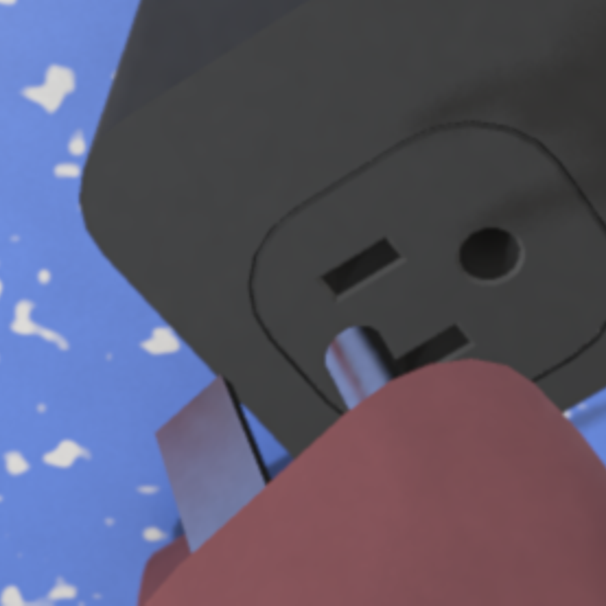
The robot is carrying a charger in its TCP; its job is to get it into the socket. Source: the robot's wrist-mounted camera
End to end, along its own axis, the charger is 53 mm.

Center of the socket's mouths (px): [440, 286]
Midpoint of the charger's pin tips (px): [295, 400]
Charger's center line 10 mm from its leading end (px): [337, 488]
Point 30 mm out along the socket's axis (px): [474, 521]
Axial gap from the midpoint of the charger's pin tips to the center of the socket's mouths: 24.4 mm
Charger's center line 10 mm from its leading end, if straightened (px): [292, 497]
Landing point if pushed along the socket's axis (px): [300, 225]
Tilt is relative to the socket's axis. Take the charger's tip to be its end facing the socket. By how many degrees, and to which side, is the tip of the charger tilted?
18° to the left
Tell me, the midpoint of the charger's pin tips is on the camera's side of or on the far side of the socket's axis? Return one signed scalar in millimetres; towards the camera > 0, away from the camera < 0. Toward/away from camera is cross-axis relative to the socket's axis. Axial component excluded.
+8.4
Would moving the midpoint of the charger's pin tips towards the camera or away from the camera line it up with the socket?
Away
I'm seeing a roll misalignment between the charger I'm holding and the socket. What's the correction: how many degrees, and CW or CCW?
2° CW
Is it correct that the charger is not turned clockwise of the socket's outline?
Yes
